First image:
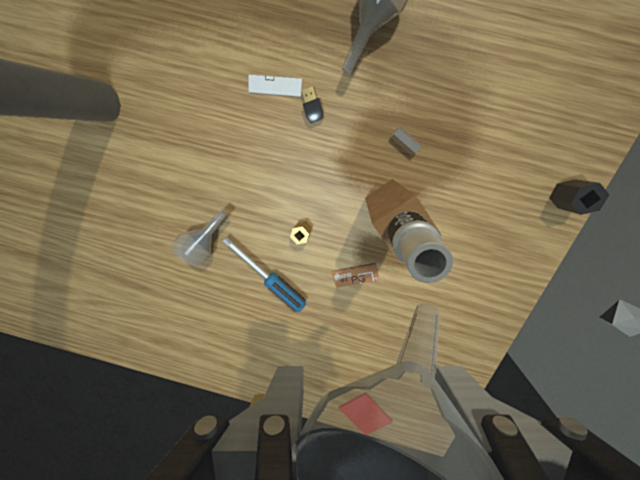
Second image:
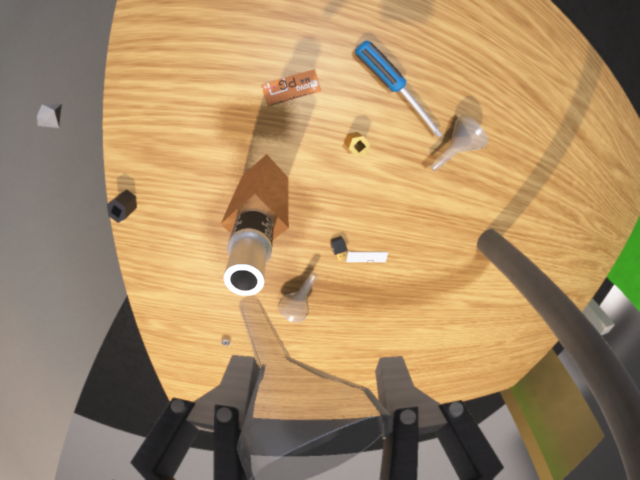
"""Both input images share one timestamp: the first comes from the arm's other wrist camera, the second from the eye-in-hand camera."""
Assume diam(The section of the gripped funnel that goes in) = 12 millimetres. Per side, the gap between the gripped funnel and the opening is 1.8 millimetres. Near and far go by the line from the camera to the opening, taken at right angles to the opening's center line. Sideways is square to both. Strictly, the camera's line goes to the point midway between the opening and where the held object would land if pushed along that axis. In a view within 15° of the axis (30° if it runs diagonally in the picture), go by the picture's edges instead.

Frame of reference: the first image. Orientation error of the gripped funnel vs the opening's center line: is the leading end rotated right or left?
Right

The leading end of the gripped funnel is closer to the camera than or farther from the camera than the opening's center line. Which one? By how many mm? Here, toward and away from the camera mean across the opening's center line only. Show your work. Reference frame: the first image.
The first image: leading end at (427, 313), opening at (430, 263)
The second image: leading end at (249, 304), opening at (243, 280)
Let g be the gap along the axis, d the offset away from the first image's camera, and s the offset to the right in the first image
s ≈ -12.1 mm
In the first image it looks 16.8 mm out along the axis: 0.47 g + 0.88 d + 0.08 s = 16.8
In the second image it looks 9.7 mm out along the axis: 0.66 g - 0.48 d + 0.58 s = 9.7
Solving: g = 28.8 mm, d = 4.8 mm
Final answer: 4.8 mm farther
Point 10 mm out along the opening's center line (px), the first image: (436, 272)
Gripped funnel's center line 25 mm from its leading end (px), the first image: (418, 354)
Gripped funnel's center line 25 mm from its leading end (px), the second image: (267, 346)
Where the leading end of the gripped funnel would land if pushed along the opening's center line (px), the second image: (254, 264)
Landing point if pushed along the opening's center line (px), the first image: (412, 281)
